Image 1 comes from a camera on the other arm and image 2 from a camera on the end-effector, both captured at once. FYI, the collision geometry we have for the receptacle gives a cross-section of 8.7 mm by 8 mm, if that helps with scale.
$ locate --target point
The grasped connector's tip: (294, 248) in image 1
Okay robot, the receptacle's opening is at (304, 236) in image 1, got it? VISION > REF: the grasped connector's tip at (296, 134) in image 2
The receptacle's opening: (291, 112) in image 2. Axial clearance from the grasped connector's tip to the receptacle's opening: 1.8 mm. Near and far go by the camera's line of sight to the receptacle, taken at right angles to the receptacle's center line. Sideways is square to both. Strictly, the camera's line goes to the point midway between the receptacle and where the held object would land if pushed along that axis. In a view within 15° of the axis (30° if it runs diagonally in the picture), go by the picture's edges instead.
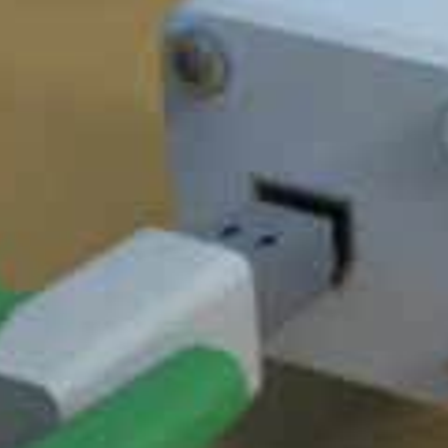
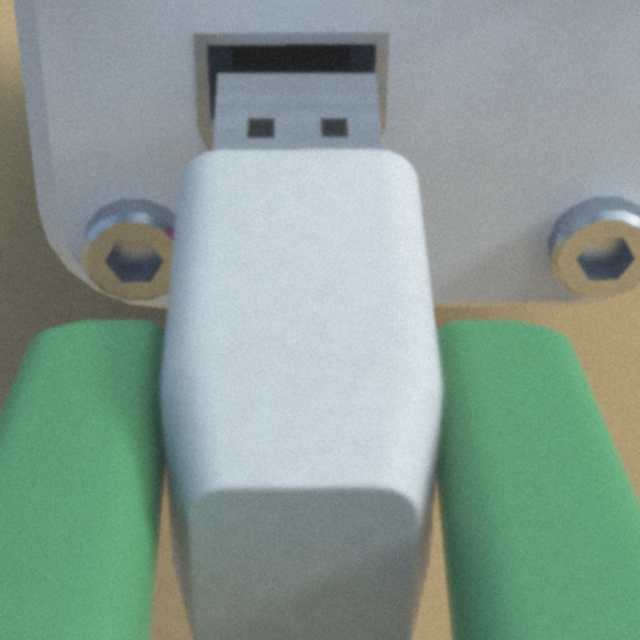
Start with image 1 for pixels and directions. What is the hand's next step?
It's lined up and straight, so guide it straight in.
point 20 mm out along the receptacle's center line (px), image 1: (148, 342)
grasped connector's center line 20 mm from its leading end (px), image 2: (300, 372)
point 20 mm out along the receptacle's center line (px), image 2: (293, 342)
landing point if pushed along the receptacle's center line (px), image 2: (296, 116)
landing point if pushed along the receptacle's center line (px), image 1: (307, 239)
